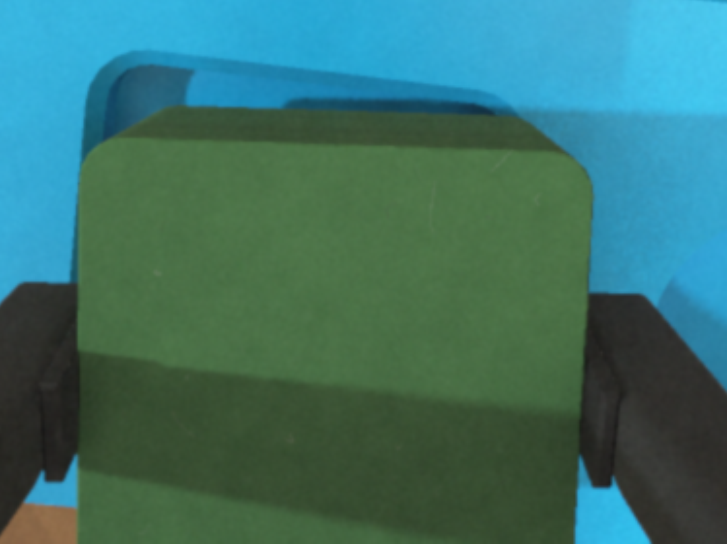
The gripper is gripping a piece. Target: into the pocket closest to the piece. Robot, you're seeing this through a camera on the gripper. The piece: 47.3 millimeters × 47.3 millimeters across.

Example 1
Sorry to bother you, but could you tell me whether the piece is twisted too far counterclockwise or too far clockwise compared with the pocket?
Counterclockwise
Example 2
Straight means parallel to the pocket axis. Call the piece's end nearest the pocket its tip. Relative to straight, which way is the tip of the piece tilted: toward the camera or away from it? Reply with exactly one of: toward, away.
away
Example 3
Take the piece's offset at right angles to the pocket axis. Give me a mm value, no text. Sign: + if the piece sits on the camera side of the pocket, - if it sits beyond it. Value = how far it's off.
-0.8
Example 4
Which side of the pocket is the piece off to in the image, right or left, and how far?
Right, 6.1 mm
